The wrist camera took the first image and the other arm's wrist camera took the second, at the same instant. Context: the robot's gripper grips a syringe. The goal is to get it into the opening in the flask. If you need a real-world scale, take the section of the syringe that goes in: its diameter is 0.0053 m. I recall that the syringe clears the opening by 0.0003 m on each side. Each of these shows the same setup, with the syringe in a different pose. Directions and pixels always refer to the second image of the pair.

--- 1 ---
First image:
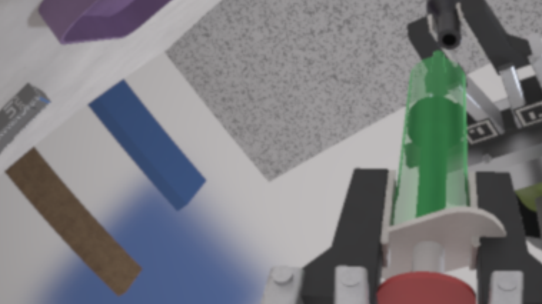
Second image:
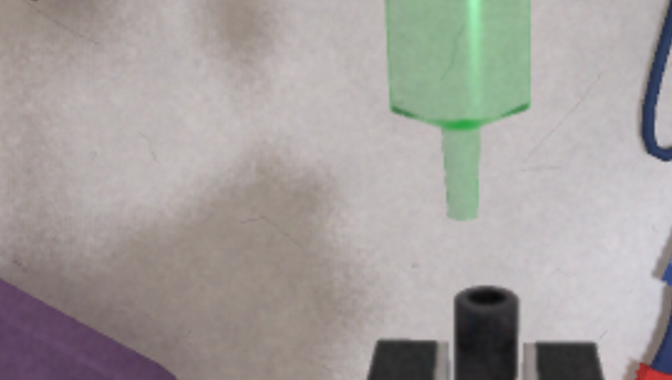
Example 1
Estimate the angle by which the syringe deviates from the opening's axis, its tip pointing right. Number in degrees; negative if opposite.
1
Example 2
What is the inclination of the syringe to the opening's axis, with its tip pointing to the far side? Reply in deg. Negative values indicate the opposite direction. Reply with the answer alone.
0
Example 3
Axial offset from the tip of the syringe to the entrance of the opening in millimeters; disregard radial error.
11.8 mm

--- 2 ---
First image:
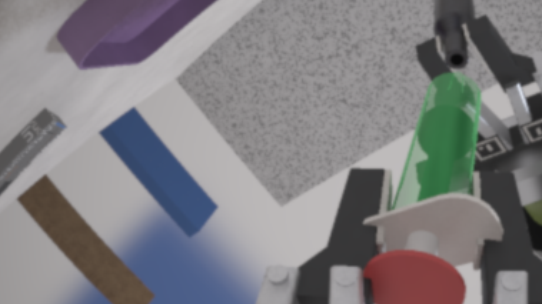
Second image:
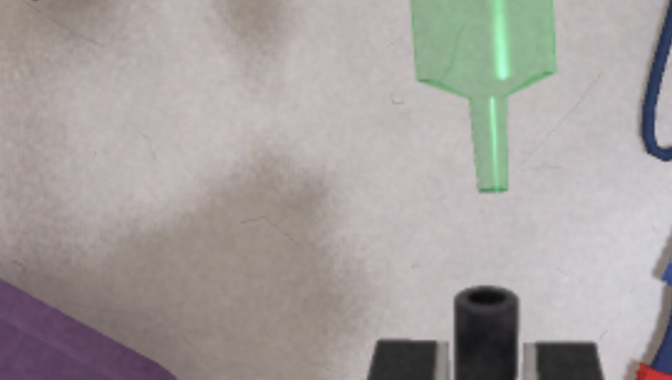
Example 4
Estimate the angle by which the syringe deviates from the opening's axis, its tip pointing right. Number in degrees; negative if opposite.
4
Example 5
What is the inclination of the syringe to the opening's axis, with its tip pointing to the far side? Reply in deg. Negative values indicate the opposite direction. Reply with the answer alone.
-7
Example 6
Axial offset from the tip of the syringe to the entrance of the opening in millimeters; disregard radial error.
15.8 mm
